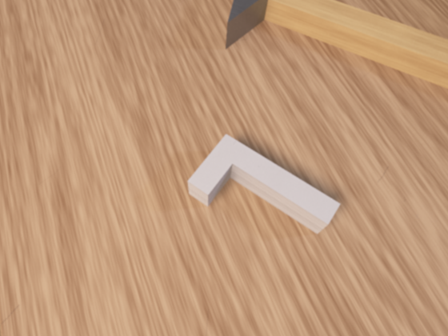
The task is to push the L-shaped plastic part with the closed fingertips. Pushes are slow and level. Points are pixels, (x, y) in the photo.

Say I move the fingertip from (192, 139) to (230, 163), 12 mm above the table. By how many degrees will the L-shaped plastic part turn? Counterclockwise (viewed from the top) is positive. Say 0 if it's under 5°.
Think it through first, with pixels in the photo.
In the photo, it goes mostly right.
The center of mass is at (256, 182).
The push's line passes through the center of mass.
Pushing right, through the center of mass, slides it with almost no turn.
Answer: 0
